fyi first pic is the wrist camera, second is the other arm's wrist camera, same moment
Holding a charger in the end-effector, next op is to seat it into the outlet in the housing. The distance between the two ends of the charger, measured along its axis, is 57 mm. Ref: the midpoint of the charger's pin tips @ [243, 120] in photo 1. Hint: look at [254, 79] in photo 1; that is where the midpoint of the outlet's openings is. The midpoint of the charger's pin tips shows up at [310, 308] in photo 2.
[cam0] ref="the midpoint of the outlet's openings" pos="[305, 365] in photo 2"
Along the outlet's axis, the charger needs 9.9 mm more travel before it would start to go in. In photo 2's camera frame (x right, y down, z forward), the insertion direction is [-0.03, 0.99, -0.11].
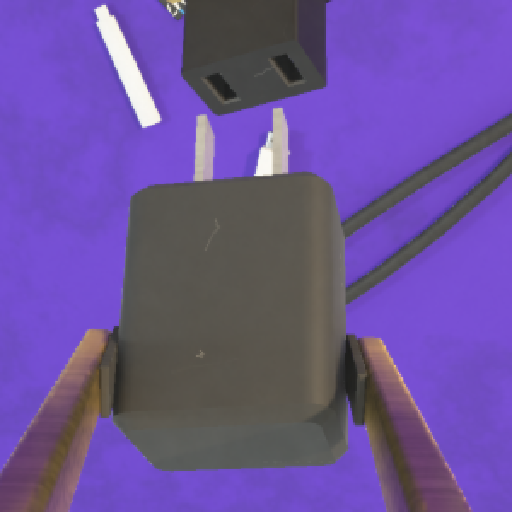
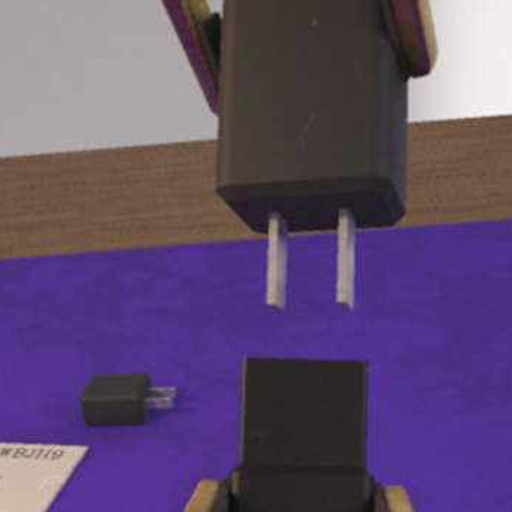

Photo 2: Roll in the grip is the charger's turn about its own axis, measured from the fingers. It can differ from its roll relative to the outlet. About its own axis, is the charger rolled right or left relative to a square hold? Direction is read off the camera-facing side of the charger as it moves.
right
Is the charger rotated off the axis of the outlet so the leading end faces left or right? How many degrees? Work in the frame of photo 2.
0°
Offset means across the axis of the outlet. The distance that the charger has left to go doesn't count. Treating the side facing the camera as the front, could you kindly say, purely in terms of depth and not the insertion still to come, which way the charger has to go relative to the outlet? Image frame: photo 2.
Toward the back
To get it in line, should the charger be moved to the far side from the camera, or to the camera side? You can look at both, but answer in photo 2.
To the far side from the camera, 2.4 mm.
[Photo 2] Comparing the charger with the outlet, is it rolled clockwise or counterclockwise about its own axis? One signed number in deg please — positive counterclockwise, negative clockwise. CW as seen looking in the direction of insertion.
-15
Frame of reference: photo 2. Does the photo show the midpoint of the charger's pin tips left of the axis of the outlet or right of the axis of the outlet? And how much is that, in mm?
0.6 mm right
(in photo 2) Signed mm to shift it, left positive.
0.6 mm
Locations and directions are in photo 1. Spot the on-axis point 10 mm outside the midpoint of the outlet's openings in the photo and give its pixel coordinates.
[252, 128]
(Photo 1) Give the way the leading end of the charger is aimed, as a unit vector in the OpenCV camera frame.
[0.02, -0.90, 0.45]
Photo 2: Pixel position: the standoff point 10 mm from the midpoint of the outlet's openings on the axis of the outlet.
[306, 310]
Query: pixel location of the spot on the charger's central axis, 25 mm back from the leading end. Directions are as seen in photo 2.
[314, 173]
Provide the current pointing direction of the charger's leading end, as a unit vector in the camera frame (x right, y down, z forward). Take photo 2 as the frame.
[-0.03, 0.99, -0.11]
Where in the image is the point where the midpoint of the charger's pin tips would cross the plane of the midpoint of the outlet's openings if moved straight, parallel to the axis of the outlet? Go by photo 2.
[308, 363]
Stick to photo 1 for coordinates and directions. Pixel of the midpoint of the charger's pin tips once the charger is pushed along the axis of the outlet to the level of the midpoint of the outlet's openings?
[244, 72]
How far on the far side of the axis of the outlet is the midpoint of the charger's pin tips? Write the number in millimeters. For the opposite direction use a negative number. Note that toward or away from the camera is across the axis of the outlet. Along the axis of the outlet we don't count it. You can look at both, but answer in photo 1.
-1.9
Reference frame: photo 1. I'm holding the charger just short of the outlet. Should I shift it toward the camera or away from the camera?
I should shift it away from the camera.
